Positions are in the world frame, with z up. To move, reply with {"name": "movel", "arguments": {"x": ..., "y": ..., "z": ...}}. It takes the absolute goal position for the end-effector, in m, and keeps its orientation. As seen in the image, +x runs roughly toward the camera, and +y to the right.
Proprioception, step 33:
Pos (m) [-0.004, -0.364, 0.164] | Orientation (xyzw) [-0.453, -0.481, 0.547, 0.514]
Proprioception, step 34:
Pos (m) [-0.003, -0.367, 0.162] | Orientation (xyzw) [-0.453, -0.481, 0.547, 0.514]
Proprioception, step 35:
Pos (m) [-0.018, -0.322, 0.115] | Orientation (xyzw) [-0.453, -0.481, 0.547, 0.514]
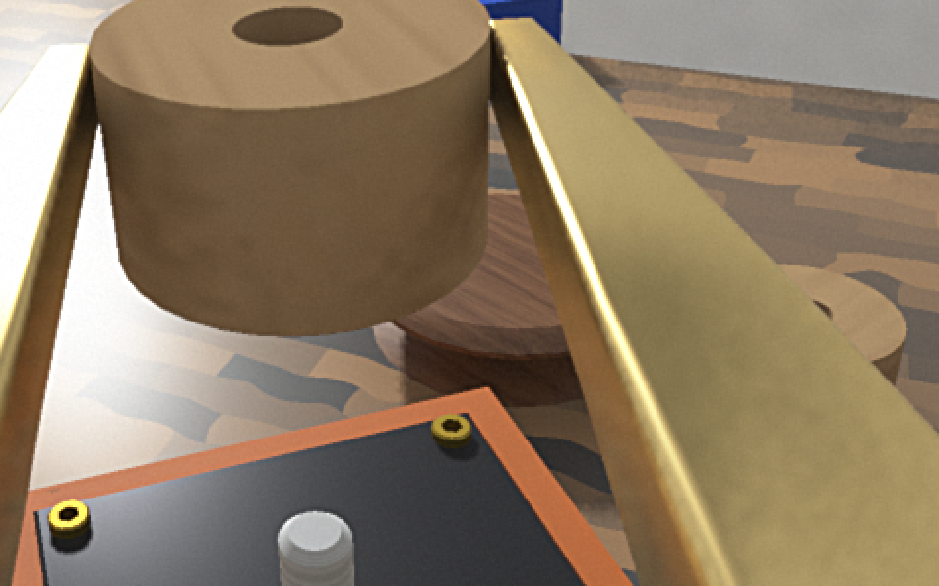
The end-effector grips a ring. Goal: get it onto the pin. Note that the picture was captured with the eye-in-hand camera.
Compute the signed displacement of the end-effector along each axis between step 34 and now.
[-0.015, 0.045, -0.047]
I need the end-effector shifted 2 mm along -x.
{"name": "movel", "arguments": {"x": -0.020, "y": -0.322, "z": 0.115}}
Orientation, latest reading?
[-0.453, -0.481, 0.547, 0.514]
